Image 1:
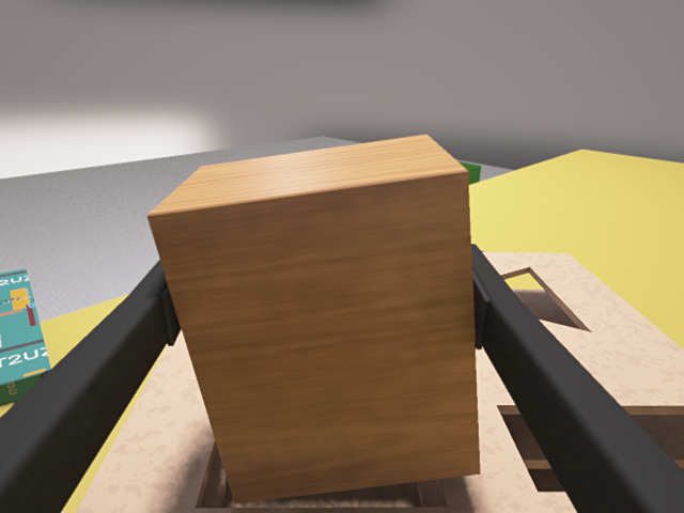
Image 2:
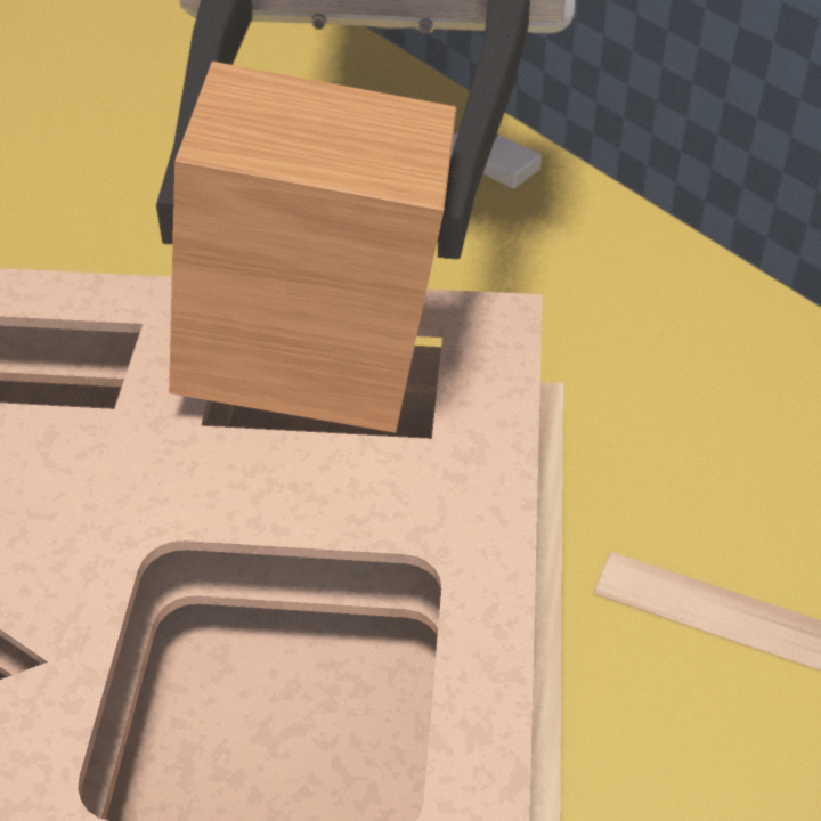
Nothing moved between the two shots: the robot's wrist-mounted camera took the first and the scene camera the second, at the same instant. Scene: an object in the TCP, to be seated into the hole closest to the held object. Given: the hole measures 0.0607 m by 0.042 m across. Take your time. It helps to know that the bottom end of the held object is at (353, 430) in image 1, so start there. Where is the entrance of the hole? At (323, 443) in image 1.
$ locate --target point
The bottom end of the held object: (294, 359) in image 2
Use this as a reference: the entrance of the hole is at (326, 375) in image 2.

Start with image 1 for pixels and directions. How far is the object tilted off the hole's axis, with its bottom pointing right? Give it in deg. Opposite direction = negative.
9

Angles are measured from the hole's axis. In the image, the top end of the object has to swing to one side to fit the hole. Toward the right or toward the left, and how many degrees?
Toward the right, 9°
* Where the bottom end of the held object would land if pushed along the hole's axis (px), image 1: (352, 444)
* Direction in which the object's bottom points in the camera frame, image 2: [-0.15, 0.67, 0.72]
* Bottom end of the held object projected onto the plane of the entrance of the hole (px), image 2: (296, 373)

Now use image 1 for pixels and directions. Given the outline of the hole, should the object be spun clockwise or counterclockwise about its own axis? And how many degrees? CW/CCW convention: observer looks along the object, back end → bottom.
0 deg
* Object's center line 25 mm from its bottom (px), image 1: (340, 354)
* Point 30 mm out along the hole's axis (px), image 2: (319, 291)
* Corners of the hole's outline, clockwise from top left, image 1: (227, 395), (418, 396), (447, 506), (195, 508)
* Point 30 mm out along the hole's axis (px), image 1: (324, 352)

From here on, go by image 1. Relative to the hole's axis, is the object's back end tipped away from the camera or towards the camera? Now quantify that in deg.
1 deg towards
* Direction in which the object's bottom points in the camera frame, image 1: [0.14, 0.91, 0.38]
